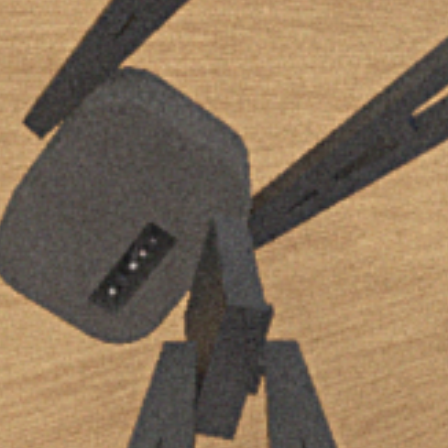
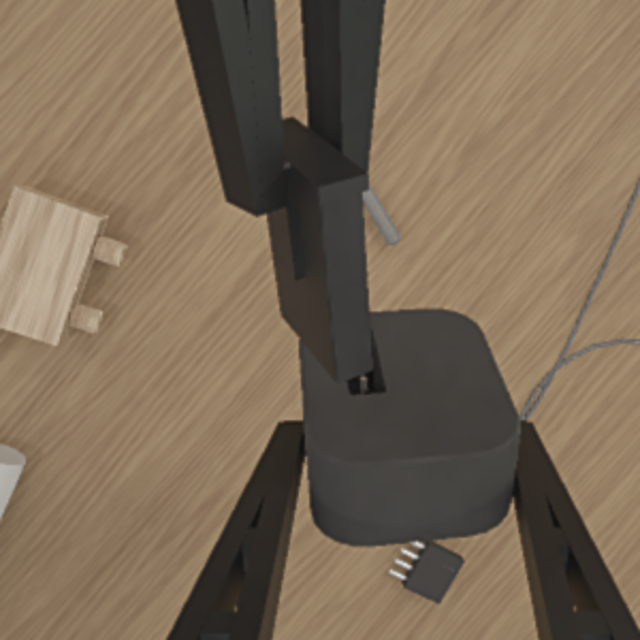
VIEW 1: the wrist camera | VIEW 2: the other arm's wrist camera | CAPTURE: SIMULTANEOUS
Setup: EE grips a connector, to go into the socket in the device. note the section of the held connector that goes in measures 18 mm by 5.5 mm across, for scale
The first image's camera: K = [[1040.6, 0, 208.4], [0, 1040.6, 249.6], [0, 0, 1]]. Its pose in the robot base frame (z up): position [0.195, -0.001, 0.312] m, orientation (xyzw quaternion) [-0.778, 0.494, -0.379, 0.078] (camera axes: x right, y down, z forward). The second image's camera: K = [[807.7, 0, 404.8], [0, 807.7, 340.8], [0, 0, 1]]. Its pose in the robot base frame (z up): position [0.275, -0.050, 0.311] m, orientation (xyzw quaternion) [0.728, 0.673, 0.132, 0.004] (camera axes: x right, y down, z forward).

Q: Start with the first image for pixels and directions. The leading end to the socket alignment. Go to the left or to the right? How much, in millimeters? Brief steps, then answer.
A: Leading end at [214, 269], socket at [132, 270]
Gap along the axis ≈ 13.2 mm
Pushed straight in, it lands at [215, 229]
Its miss has a component of 79.2 px to the right
Scale that way ≈ 6.21 px/mm
Offset = 79.2 / 6.21 = 12.8 mm
Answer: Left, 12.8 mm
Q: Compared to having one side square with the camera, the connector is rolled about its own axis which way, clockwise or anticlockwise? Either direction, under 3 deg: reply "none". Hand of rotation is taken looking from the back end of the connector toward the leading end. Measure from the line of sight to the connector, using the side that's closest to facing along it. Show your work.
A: Across its leading end, its midline runs from [196, 266] to [232, 273]
Square to the camera, that would run from [196, 272] to [233, 266]
So it's rolled about 22° clockwise
Answer: Clockwise
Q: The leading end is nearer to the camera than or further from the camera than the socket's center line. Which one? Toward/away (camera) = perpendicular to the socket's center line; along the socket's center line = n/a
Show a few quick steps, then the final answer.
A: The first image: leading end at [214, 269], socket at [132, 270]
The second image: leading end at [325, 342], socket at [361, 360]
Let g be the gap along the axis, d the offset away from the first image's camera, and s the offset to the right in the first image
s ≈ 12.8 mm
In the first image it looks -2.0 mm out along the axis: 0.49 g + 0.87 d - 0.07 s = -2.0
In the second image it looks 2.5 mm out along the axis: 0.82 g + 0.46 d - 0.34 s = 2.5
Solving: g = 13.3 mm, d = -8.7 mm
Answer: Nearer
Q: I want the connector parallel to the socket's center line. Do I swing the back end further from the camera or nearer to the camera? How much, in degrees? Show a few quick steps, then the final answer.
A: If it were straight, the connector would be seen about 29° from end-on
It's seen about 28° from end-on
Its back end leans 29 - 28 = 1° nearer to the camera, so its leading end points further from the camera
Answer: Further, 1 deg
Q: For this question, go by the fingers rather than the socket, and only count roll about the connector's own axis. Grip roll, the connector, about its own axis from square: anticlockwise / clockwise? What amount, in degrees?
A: Clockwise, 15 deg
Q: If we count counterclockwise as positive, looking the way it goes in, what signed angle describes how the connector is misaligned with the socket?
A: 22°
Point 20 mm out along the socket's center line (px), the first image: [121, 337]
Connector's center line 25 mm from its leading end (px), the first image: [228, 361]
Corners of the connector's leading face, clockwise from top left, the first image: [211, 212], [248, 219], [217, 324], [182, 317]
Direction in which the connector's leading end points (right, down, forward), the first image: [-0.07, -0.45, 0.89]
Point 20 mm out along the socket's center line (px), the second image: [360, 247]
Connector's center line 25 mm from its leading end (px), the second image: [307, 172]
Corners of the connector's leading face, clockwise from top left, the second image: [279, 316], [314, 304], [375, 370], [337, 385]
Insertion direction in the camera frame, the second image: [-0.02, 0.83, 0.55]
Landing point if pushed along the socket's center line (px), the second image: [328, 418]
